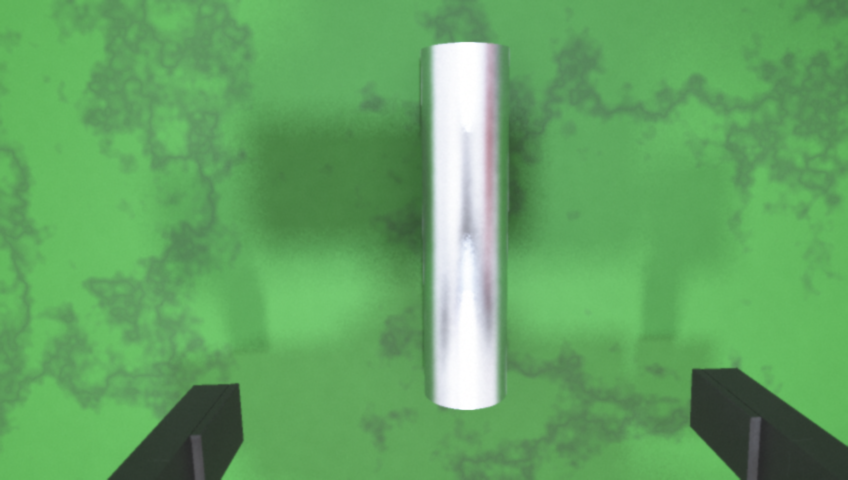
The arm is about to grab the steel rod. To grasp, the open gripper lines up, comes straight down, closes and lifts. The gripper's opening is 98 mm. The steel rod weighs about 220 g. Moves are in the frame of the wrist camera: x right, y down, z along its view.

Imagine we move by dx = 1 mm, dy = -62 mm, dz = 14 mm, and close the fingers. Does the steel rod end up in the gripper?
Yes.
